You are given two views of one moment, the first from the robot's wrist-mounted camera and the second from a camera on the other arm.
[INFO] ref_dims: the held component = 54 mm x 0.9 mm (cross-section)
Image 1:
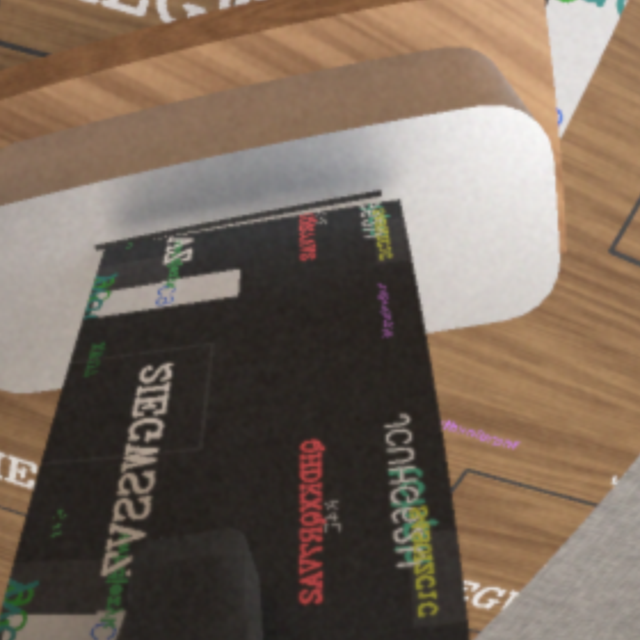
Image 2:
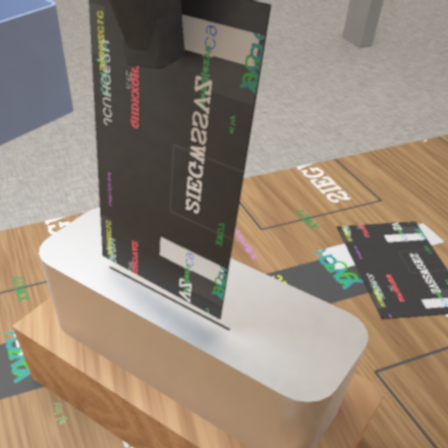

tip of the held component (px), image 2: [158, 285]
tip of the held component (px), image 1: [248, 224]
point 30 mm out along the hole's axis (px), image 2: [163, 225]
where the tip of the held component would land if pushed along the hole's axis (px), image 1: [249, 215]
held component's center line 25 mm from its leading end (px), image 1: [240, 318]
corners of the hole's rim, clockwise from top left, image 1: [98, 244], [375, 190], [376, 197], [101, 249]
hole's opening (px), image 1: [232, 220]
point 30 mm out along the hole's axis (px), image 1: [213, 313]
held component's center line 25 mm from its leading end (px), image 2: [160, 221]
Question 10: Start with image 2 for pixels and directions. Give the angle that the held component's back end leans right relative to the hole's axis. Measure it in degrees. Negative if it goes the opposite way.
+4
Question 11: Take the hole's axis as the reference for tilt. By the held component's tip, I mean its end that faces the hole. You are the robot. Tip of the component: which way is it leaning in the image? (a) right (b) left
b
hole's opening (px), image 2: [166, 296]
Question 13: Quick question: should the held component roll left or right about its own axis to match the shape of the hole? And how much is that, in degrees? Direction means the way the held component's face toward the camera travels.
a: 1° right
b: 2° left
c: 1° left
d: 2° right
d
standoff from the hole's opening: 0.35 cm
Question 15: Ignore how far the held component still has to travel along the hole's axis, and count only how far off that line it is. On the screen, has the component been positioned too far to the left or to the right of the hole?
It has been positioned too far to the left.
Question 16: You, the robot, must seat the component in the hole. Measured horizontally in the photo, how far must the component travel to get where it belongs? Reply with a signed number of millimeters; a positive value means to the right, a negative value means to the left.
+2.7 mm
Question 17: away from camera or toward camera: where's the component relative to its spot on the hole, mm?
away from camera, 1.8 mm
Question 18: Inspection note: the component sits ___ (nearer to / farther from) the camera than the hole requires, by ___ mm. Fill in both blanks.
Farther from, 1.8 mm
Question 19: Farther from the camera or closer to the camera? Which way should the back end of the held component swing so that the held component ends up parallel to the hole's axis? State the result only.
closer
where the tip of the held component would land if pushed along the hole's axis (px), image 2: [158, 293]
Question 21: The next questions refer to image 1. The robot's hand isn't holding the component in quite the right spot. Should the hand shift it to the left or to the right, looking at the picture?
It should shift it to the left.
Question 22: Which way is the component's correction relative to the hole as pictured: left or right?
Left
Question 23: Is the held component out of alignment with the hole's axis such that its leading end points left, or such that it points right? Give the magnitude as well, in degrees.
3° left
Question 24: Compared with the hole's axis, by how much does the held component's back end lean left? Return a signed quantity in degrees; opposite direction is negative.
-3
